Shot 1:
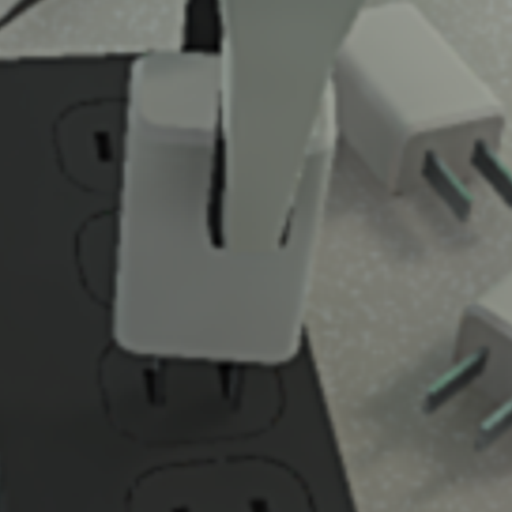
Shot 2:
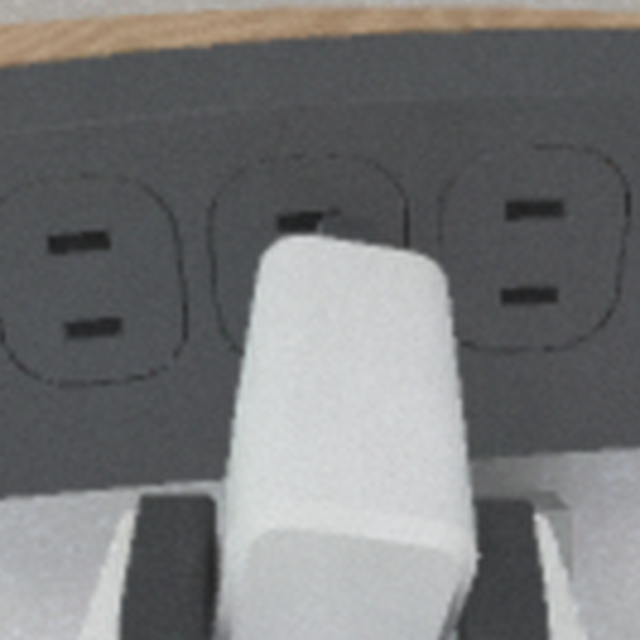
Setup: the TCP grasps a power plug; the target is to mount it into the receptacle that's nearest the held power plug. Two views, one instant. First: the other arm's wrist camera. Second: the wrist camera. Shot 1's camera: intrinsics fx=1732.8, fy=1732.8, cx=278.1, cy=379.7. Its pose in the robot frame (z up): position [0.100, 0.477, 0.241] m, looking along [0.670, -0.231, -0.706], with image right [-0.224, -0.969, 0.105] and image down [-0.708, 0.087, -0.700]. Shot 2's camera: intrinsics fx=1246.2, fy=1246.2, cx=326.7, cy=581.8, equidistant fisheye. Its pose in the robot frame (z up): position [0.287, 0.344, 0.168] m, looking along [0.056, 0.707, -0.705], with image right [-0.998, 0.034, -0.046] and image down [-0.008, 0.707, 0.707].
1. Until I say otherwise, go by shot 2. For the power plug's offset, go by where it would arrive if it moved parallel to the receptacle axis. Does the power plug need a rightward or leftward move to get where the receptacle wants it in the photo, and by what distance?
Leftward, 3.4 mm
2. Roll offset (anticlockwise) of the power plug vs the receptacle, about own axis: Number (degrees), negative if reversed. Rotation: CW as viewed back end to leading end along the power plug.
-12
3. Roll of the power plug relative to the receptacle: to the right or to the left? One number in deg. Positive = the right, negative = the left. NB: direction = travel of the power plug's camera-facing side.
12
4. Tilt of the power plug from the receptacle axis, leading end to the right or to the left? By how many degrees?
6° right
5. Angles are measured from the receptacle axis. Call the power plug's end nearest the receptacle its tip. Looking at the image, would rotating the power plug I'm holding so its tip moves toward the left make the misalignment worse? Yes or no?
No
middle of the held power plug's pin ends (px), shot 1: (196, 397)
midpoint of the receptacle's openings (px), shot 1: (191, 383)
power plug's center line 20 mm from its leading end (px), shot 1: (207, 312)
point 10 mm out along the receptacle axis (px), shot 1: (197, 346)
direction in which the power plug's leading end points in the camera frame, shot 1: [-0.12, 0.68, 0.73]
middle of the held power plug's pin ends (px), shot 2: (338, 265)
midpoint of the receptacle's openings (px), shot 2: (310, 266)
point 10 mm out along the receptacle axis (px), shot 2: (317, 309)
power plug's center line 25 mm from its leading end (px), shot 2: (336, 381)
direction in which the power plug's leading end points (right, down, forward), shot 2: [0.01, -0.70, 0.71]
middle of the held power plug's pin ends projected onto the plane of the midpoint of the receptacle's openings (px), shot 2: (337, 263)
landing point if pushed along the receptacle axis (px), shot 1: (196, 398)
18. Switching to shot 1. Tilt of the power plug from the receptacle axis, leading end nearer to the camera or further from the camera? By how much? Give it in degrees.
5° nearer
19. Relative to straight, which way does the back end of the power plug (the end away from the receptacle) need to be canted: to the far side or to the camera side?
Camera side
